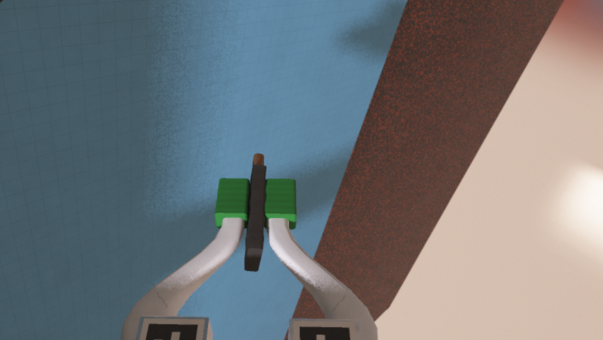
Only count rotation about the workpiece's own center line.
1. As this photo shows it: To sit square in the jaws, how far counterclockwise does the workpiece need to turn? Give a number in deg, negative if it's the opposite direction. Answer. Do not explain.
8
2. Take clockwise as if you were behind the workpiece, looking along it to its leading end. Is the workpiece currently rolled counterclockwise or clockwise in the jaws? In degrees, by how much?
8° clockwise
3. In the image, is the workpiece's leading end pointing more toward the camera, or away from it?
Away
